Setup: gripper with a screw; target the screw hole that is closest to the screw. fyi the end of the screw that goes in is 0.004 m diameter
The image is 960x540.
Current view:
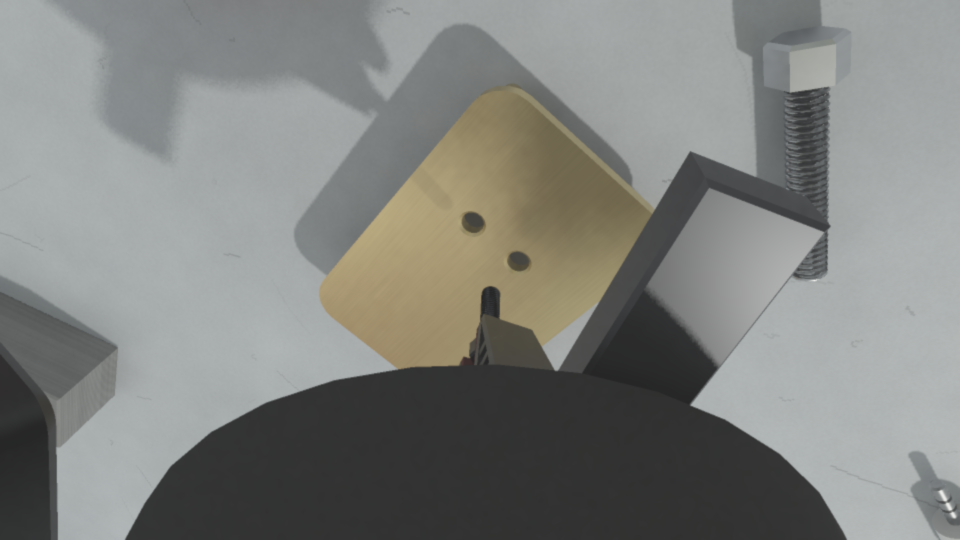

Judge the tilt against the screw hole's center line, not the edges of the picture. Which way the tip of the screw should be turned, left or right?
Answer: It should be turned to the right.
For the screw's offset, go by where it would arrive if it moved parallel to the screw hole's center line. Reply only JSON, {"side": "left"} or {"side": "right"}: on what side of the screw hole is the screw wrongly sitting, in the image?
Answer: {"side": "left"}
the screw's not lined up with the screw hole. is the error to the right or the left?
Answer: to the left
